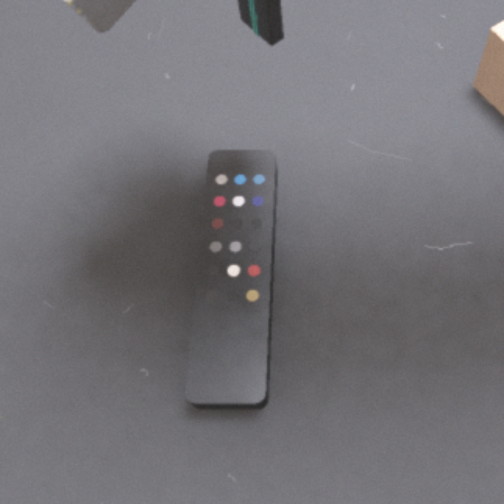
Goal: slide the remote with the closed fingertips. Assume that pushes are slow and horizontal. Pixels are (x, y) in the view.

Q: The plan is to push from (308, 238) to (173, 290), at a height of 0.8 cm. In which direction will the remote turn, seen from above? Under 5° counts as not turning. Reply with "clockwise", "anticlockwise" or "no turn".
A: anticlockwise
